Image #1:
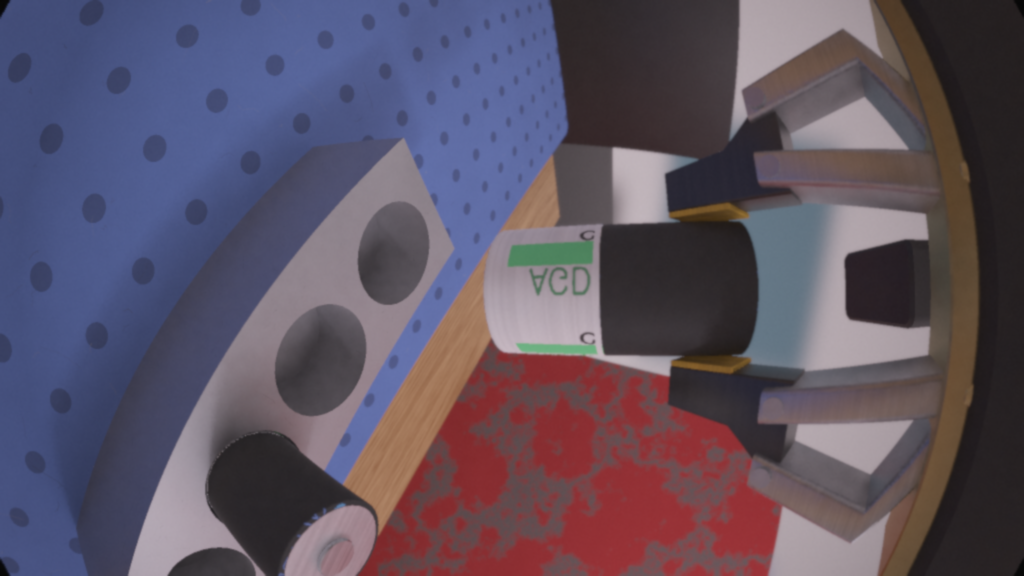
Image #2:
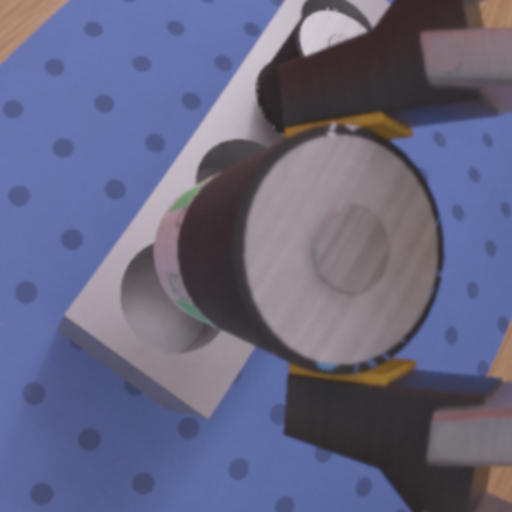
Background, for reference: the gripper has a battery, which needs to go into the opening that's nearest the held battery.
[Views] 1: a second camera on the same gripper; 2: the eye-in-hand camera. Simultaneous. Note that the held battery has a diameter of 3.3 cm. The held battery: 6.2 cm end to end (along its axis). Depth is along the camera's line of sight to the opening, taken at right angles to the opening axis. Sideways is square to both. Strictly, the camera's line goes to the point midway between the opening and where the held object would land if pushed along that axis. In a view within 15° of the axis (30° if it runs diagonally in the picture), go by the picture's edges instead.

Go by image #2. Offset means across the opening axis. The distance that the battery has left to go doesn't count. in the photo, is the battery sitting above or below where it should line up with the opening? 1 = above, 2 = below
1
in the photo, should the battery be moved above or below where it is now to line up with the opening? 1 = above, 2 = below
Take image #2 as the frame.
2
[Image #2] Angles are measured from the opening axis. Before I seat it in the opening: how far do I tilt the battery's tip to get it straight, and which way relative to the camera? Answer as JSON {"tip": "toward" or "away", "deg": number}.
{"tip": "toward", "deg": 9}
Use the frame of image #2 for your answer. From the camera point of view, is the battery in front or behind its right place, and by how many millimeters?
Behind, 2 mm
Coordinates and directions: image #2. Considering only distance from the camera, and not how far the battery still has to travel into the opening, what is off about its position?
It is too far from the camera
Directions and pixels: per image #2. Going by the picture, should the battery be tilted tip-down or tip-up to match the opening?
tip-down
